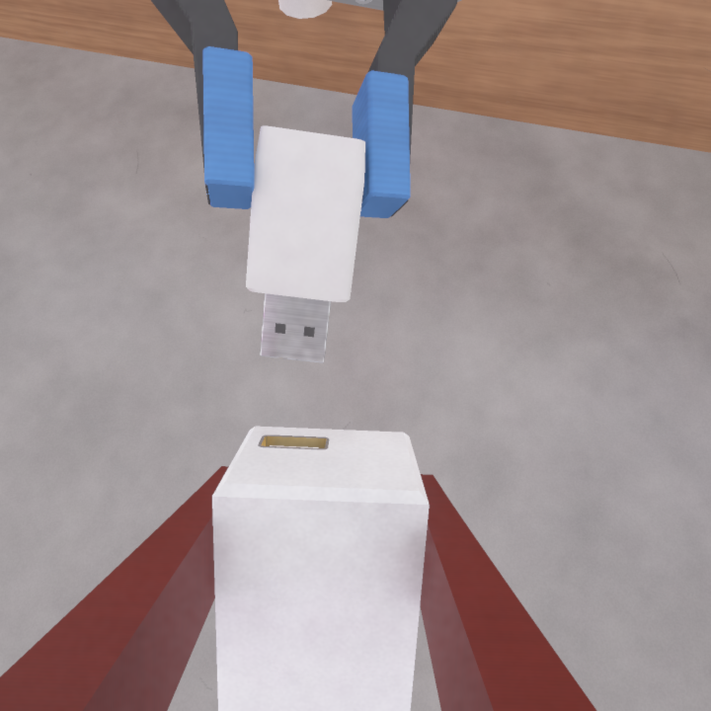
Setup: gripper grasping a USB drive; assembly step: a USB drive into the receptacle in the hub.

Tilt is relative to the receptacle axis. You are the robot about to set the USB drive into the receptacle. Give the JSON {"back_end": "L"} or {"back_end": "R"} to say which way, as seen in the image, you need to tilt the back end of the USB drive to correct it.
{"back_end": "L"}
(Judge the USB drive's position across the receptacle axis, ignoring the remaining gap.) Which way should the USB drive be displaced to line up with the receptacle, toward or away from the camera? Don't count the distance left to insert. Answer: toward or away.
toward
